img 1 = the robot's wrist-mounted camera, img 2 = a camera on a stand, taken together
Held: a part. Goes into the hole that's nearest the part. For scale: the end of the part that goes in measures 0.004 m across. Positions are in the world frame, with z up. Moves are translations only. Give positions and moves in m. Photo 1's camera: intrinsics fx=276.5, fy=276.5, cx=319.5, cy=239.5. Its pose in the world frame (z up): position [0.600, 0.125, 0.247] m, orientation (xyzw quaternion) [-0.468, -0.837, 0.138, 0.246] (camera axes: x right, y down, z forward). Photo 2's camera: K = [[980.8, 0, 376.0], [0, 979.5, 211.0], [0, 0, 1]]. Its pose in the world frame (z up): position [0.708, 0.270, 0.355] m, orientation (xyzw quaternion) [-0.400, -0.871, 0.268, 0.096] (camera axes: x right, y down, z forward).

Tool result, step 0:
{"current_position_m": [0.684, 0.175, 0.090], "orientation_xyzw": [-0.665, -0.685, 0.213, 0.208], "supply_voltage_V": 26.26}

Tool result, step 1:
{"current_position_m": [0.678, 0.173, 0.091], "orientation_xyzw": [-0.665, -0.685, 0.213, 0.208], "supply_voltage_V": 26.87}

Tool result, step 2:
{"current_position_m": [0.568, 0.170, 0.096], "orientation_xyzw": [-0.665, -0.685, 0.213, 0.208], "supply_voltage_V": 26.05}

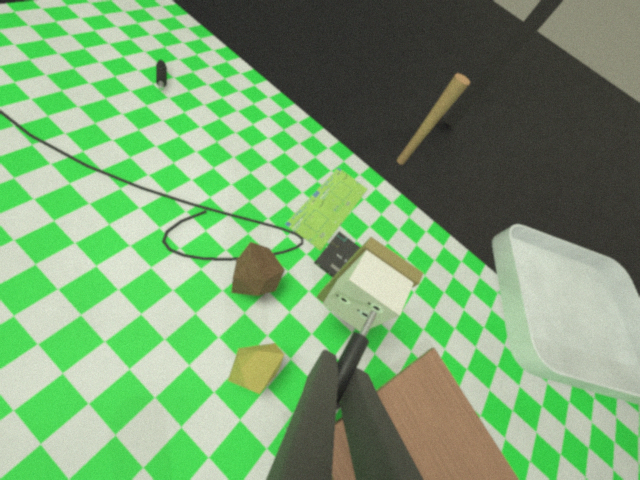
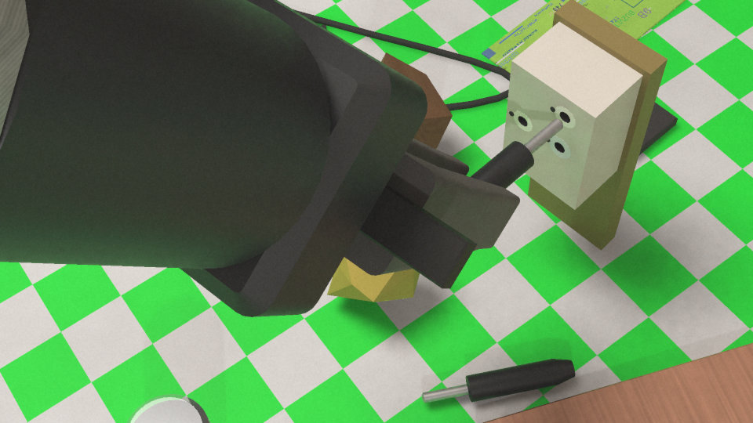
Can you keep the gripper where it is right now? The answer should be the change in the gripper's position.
[0.000, 0.000, 0.000]
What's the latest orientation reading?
[-0.665, -0.685, 0.213, 0.208]
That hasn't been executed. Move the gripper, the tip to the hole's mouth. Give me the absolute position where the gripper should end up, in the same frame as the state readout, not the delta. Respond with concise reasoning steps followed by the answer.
Now at [0.568, 0.170, 0.096]
Move by [-0.003, 0.000, 0.001]
x: 0.568 - 0.003 = 0.565
y: 0.170 + 0.000 = 0.170
z: 0.096 + 0.001 = 0.097
Answer: [0.565, 0.170, 0.097]
